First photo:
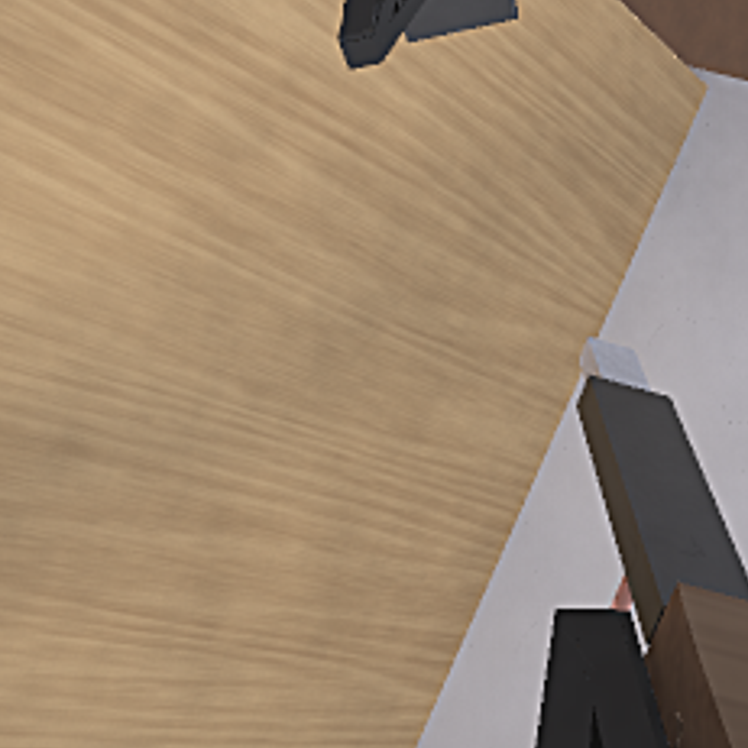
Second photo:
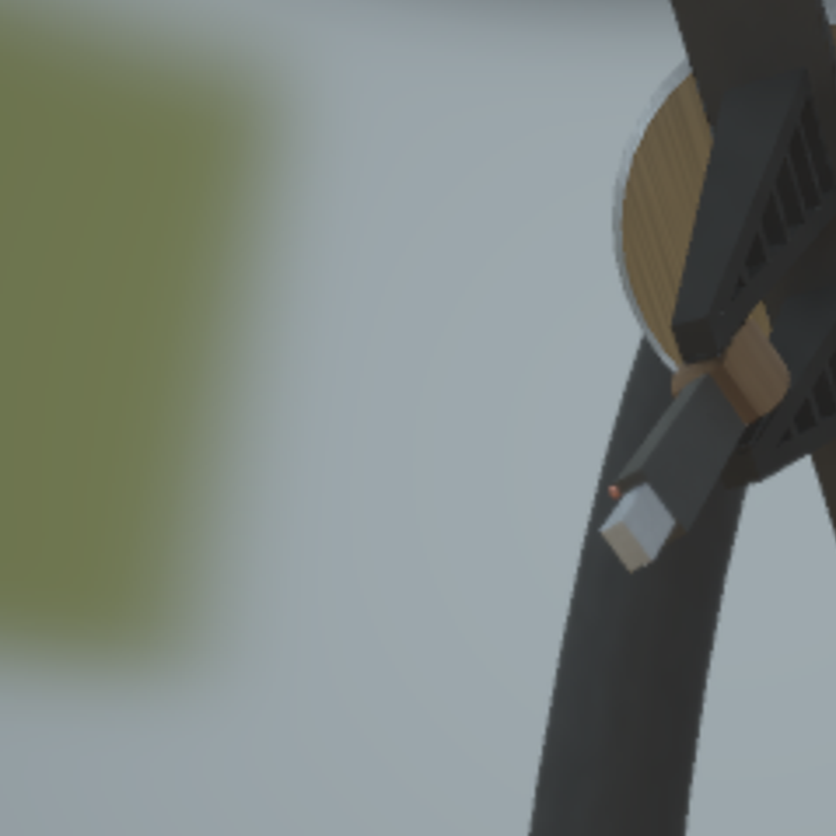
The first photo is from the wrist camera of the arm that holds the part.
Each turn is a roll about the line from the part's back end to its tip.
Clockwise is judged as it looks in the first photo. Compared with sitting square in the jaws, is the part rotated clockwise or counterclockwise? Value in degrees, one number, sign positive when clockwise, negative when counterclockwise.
17

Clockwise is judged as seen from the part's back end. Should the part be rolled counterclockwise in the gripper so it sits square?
Yes

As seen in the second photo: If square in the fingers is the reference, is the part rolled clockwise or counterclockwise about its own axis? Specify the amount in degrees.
Counterclockwise, 17°

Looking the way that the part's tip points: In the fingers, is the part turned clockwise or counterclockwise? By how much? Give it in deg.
Clockwise, 17°
